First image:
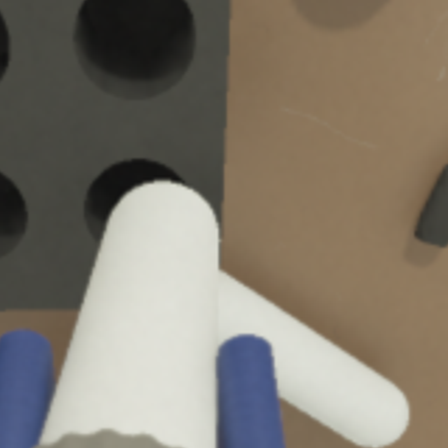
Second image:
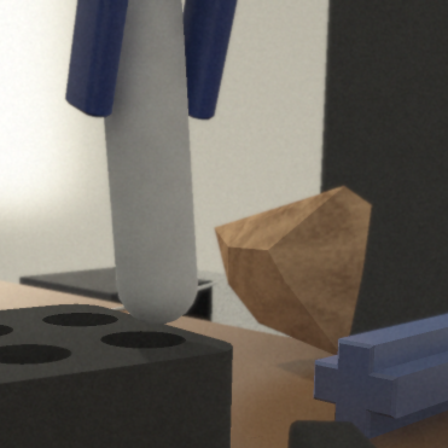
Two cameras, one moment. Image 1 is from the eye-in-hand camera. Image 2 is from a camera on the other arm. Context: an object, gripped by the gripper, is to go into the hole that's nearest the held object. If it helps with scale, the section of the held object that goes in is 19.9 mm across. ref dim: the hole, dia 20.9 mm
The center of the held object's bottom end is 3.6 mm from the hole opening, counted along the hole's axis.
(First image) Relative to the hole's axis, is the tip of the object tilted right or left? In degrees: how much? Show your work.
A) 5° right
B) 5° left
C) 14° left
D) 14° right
Tip at (165, 217)
50 mm back along its center line: (141, 366)
If it were straight, that would be at (174, 369)
The difference has a component of 32.7 px left
At about 7.54 px/mm, that's 32.7 / 7.54 = 4.3 mm
Its rear end leans asin(4.3 / 50) = 5° that way, so its tip points right
Answer: A
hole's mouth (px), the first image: (138, 211)
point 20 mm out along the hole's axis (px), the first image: (137, 258)
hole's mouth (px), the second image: (142, 339)
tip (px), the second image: (159, 322)
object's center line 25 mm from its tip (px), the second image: (153, 221)
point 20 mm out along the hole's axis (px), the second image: (143, 257)
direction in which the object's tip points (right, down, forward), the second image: [0.08, 0.97, 0.22]
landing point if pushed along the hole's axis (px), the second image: (159, 337)
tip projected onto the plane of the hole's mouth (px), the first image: (165, 209)
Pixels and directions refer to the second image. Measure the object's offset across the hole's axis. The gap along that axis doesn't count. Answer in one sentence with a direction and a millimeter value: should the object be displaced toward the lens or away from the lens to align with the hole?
It should be displaced 3.0 mm toward the lens.
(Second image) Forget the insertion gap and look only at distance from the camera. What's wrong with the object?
Too far from the camera.
